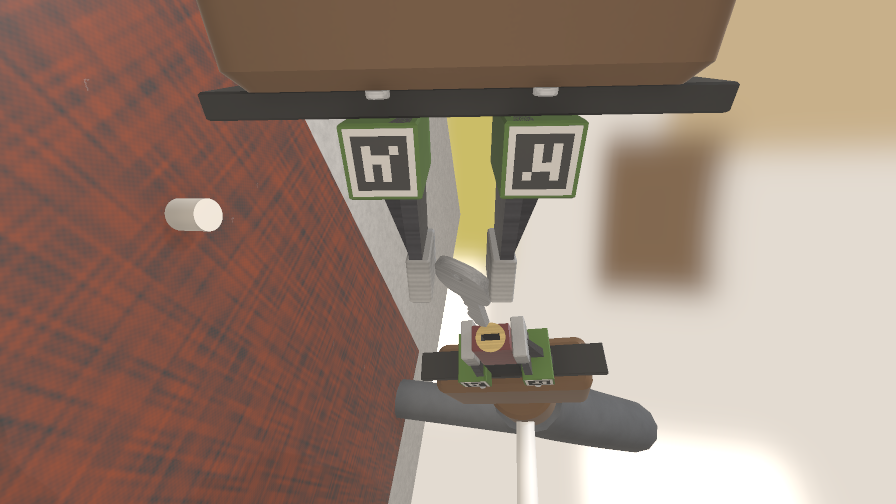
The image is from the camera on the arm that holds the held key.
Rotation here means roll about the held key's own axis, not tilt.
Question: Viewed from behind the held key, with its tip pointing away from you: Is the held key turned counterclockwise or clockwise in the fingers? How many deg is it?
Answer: clockwise, 32.1°
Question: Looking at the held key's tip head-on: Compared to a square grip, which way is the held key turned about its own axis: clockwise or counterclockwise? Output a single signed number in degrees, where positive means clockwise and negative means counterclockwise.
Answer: -32.1
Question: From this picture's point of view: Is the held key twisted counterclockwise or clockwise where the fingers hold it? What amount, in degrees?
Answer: clockwise, 32.1°
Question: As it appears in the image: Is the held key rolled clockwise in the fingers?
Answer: yes
